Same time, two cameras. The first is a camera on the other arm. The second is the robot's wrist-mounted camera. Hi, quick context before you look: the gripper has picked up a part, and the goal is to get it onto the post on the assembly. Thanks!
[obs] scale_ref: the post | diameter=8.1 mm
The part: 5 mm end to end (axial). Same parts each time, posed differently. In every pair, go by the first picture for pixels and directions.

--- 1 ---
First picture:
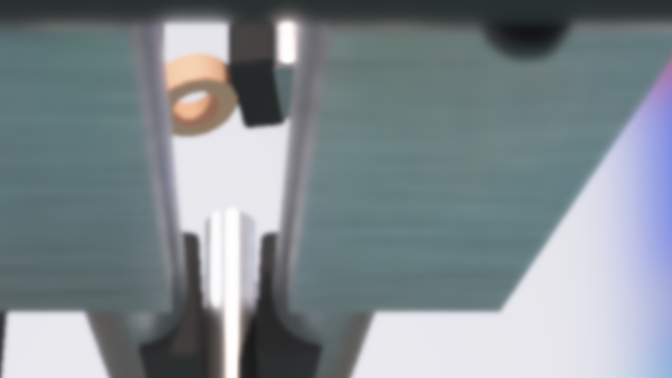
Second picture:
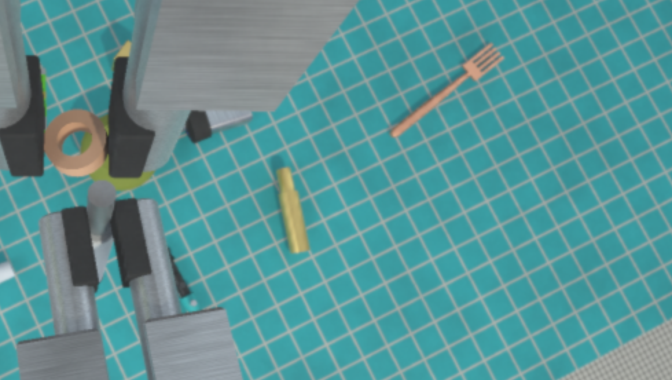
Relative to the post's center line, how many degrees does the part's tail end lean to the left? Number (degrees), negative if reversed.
13
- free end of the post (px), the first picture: (230, 223)
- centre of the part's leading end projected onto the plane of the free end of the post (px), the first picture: (195, 238)

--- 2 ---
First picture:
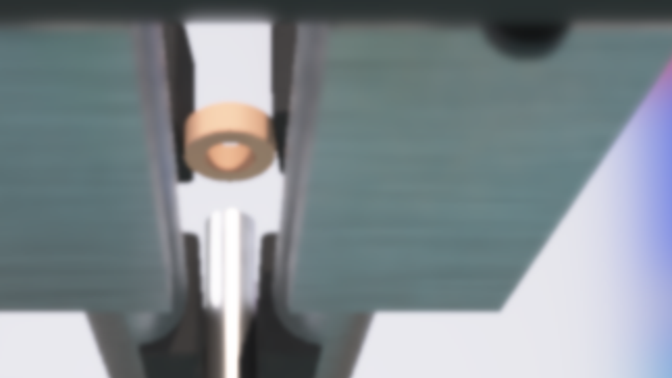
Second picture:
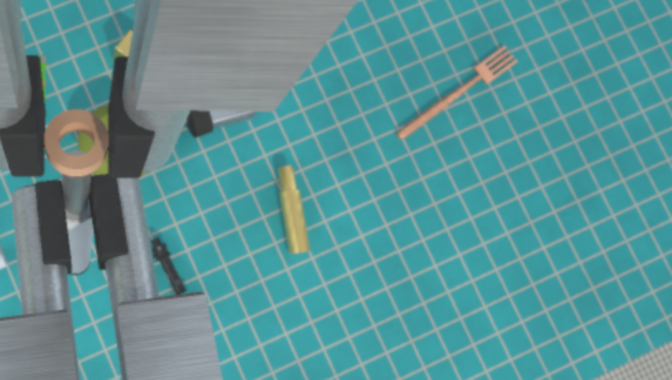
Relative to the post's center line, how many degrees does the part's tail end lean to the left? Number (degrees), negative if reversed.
0
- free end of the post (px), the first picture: (230, 223)
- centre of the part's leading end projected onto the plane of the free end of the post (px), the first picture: (230, 223)

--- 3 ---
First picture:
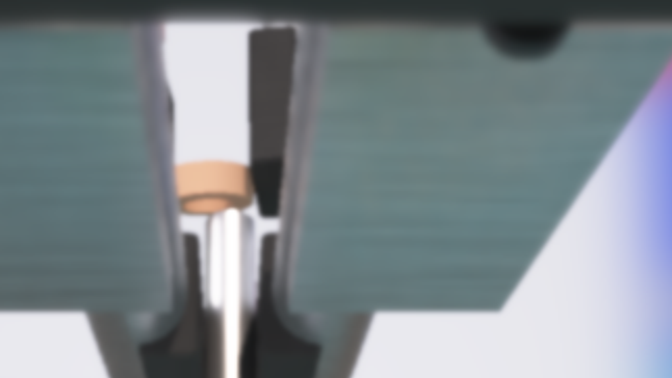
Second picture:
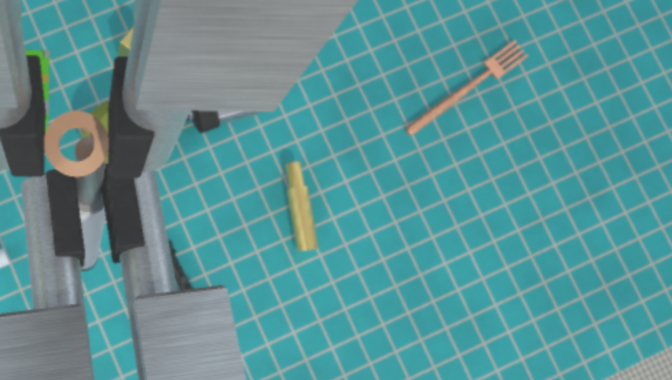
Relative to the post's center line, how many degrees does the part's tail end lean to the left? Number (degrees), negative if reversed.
3
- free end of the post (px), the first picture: (230, 223)
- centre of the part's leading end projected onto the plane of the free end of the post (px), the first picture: (208, 224)

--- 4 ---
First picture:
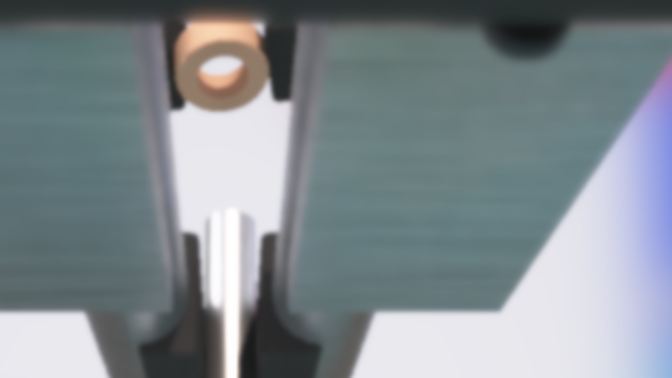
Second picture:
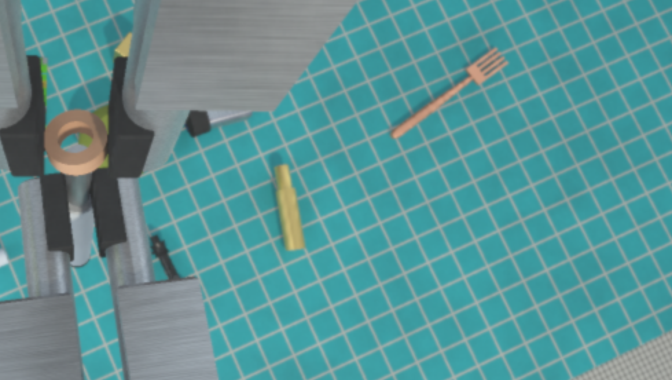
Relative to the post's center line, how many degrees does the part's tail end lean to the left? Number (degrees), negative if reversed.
6
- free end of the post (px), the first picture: (230, 223)
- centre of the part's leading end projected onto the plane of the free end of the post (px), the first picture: (222, 203)

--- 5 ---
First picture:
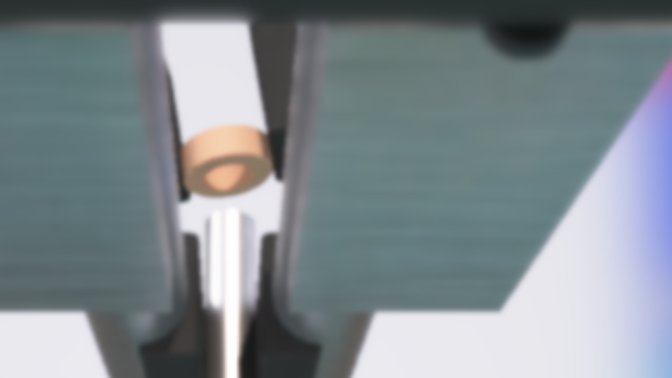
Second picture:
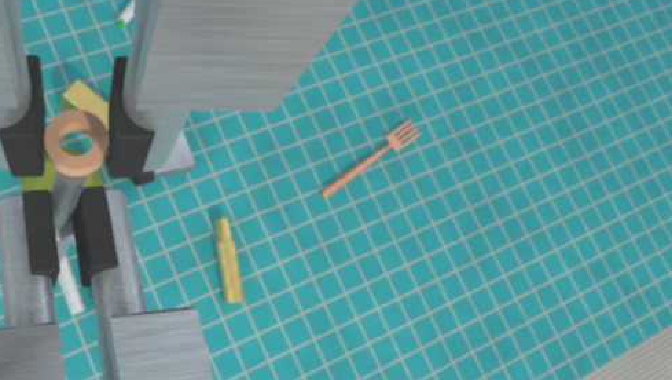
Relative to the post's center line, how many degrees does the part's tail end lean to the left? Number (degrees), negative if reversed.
9
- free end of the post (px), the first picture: (230, 223)
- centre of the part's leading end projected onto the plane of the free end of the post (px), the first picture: (228, 228)
